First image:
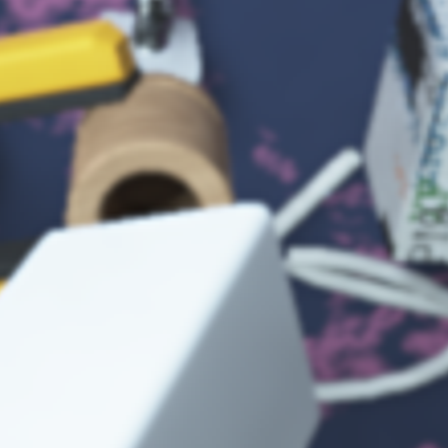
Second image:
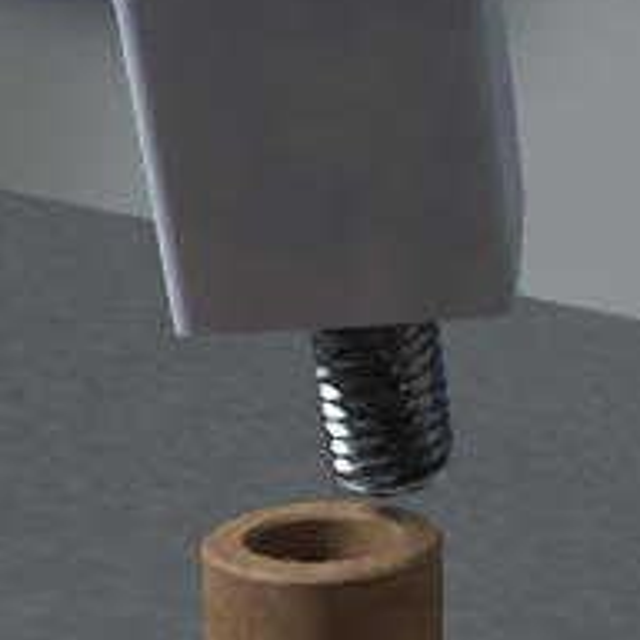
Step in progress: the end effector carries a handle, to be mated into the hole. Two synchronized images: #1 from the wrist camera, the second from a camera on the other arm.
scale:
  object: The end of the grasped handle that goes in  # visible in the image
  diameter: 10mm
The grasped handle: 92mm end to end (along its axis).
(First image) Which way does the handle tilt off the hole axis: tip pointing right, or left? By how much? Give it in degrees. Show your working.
Tip at (226, 256)
30 mm back along its center line: (145, 388)
If it were straight, that would be at (238, 395)
The difference has a component of 92.3 px left
At about 11.13 px/mm, that's 92.3 / 11.13 = 8.3 mm
Its rear end leans asin(8.3 / 30) = 16° that way, so its tip points right
Answer: 16° right
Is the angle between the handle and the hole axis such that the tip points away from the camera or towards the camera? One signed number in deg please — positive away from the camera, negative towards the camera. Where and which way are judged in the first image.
1
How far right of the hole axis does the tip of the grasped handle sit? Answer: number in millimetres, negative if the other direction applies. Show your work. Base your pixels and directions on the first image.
Tip at (226, 256), hole at (151, 221)
Gap along the axis ≈ 3.4 mm
Pushed straight in, it lands at (225, 242)
Its miss has a component of 72.5 px right
Scale that way ≈ 9.35 px/mm
Offset = 72.5 / 9.35 = 7.8 mm
Answer: 7.8
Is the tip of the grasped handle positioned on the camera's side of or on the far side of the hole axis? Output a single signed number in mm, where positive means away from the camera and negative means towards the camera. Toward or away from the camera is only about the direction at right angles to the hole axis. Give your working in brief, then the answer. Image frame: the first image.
The first image: tip at (226, 256), hole at (151, 221)
The second image: tip at (394, 466), hole at (323, 535)
Let g be the gap along the axis, d the offset away from the first image's camera, and s the offset to the right in the first image
s ≈ 7.8 mm
In the first image it looks 3.6 mm out along the axis: 0.4 g + 0.92 d - 0.05 s = 3.6
In the second image it looks 5.2 mm out along the axis: 0.95 g - 0.12 d + 0.29 s = 5.2
Solving: g = 3.5 mm, d = 2.8 mm
Answer: 2.8
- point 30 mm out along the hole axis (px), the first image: (150, 352)
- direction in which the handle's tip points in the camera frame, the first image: [0.26, -0.38, 0.88]
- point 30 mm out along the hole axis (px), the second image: (314, 134)
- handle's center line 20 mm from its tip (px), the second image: (361, 234)
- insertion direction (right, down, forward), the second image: [-0.01, 0.98, 0.17]
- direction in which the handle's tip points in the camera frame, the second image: [0.07, 0.90, 0.43]
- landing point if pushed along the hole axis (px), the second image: (394, 508)
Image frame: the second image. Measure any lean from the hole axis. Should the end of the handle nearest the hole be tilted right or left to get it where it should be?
left
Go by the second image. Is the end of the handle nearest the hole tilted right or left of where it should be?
right
